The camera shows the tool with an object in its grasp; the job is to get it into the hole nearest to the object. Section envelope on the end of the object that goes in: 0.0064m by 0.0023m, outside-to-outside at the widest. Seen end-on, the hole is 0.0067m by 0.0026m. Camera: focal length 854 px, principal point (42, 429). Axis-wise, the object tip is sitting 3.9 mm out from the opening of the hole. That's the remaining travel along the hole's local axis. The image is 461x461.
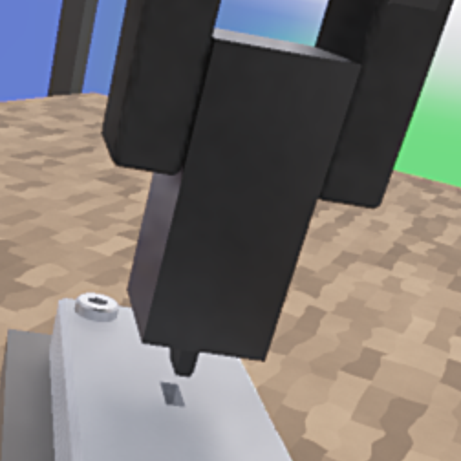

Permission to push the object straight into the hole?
Yes. It's lined up and straight, so guide it straight in.
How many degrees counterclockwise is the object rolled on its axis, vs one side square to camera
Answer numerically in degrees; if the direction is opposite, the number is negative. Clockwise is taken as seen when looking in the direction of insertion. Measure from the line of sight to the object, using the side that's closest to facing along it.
15
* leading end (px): (179, 367)
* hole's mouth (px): (172, 394)
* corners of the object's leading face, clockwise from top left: (169, 358), (183, 360), (189, 377), (175, 375)
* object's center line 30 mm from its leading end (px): (243, 131)
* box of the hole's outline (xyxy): [159, 381, 185, 407]
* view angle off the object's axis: 67°
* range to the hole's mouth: 11.4 cm
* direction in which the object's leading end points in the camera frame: [-0.16, 0.86, 0.49]
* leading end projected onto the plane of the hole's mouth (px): (172, 394)
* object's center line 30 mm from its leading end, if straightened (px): (243, 131)
